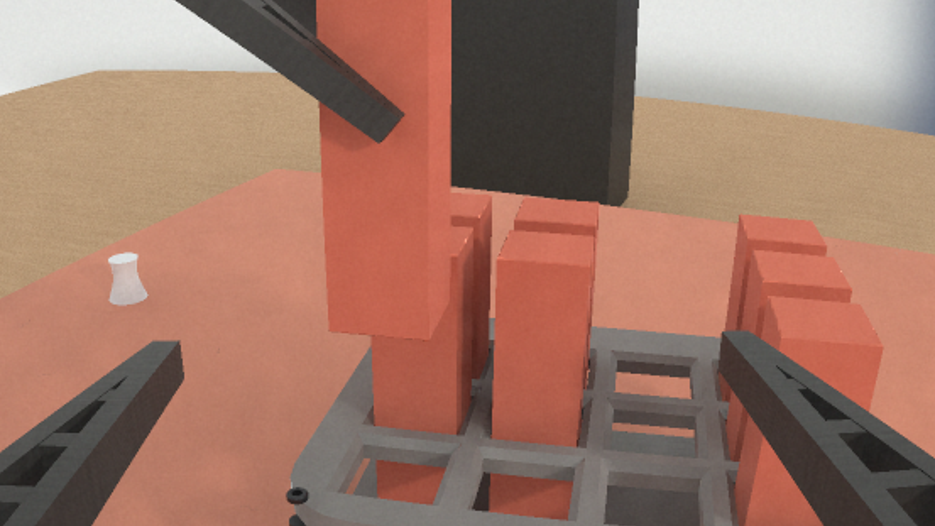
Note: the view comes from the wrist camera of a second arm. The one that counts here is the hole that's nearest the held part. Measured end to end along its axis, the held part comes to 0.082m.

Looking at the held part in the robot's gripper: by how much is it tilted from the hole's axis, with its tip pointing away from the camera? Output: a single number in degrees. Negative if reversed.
-0.2
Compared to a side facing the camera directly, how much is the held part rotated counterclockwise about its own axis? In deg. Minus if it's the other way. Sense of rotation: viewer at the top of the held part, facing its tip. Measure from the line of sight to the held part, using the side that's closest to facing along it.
-15.4
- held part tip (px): (391, 316)
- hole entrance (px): (395, 466)
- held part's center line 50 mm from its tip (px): (387, 79)
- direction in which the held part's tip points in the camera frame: [0.00, 0.91, 0.40]
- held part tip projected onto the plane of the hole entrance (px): (395, 466)
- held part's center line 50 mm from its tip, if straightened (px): (387, 79)
